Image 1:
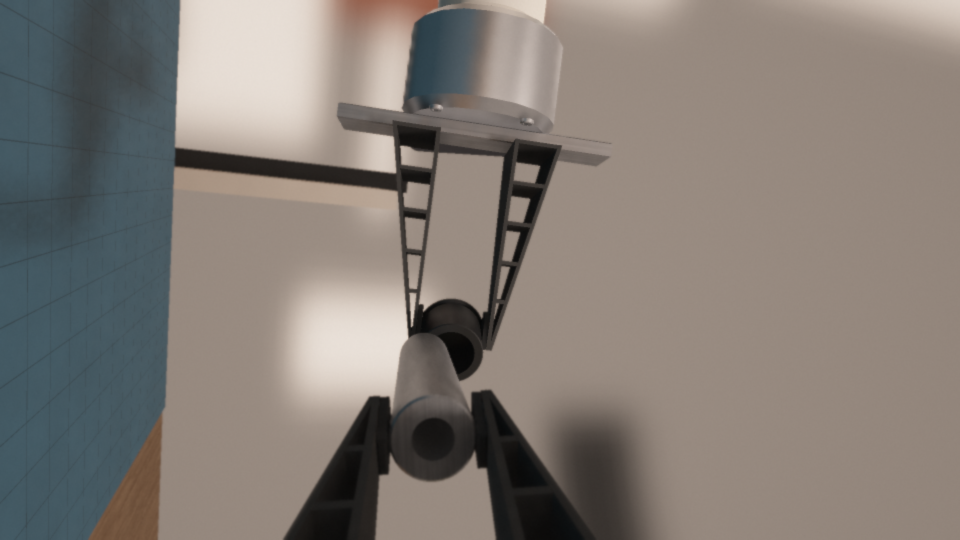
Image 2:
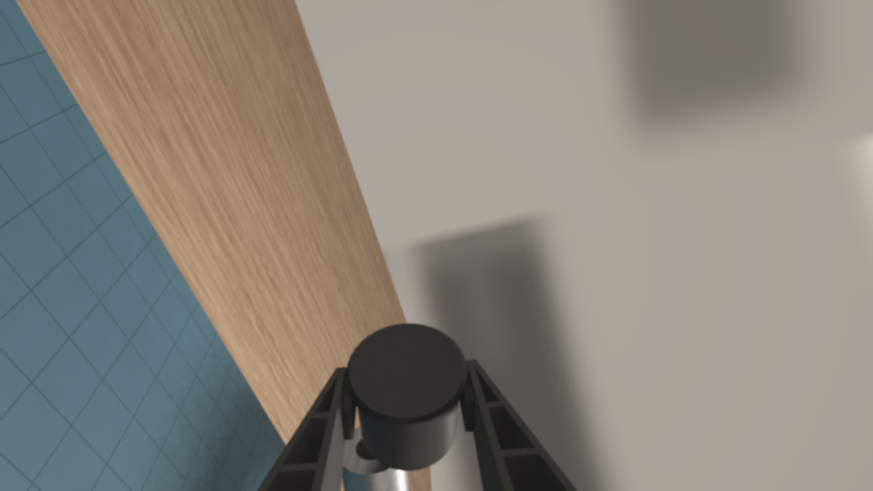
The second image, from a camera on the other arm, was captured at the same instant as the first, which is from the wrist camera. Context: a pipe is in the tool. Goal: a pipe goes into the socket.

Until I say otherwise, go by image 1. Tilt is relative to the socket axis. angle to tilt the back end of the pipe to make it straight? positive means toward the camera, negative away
-16°
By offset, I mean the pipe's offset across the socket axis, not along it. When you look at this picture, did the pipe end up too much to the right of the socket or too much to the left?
left
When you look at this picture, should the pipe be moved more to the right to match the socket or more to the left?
right
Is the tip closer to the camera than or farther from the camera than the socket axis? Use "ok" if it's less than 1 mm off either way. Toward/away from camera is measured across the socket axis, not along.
closer
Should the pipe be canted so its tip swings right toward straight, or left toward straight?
Right
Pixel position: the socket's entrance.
(450, 353)
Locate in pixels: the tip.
(423, 356)
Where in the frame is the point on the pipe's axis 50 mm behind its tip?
(427, 388)
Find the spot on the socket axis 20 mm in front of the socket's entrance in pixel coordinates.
(451, 379)
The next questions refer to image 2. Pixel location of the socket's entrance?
(409, 425)
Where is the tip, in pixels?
(371, 447)
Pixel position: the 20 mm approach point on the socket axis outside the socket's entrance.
(410, 463)
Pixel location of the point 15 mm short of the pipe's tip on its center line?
(376, 488)
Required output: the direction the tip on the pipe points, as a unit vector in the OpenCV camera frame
[-0.04, -0.91, -0.41]
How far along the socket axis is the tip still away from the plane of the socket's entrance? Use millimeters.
7.6 mm
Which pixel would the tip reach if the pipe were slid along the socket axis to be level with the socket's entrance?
(369, 432)
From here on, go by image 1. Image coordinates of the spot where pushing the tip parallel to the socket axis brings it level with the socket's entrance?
(424, 348)
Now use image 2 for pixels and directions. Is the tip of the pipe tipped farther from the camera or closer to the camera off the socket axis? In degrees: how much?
farther, 16°
